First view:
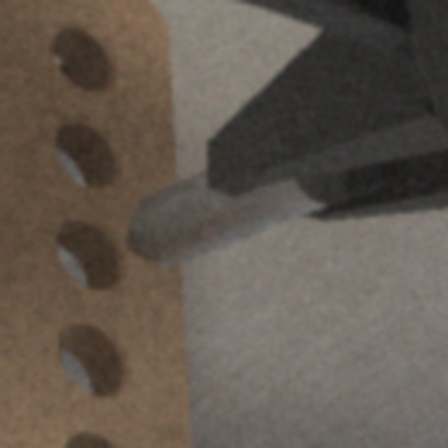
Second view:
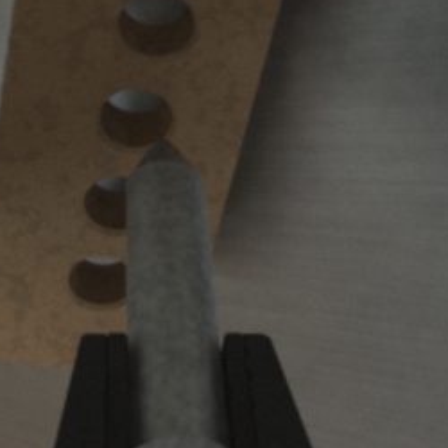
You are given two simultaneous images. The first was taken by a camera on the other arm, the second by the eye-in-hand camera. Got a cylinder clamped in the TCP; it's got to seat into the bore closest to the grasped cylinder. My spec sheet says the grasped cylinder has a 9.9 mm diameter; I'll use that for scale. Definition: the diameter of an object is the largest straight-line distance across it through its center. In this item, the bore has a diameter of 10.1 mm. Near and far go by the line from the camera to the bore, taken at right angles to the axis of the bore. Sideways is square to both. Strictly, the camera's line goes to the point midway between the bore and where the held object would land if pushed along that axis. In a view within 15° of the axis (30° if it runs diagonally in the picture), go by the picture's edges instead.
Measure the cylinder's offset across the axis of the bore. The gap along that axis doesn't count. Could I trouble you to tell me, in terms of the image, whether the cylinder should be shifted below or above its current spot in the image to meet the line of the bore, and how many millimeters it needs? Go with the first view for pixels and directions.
Above, 2.2 mm
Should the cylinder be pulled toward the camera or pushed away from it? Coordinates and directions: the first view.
pulled
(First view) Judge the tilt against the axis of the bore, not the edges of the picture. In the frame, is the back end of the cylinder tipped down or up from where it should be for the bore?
down
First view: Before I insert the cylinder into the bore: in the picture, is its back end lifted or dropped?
Dropped
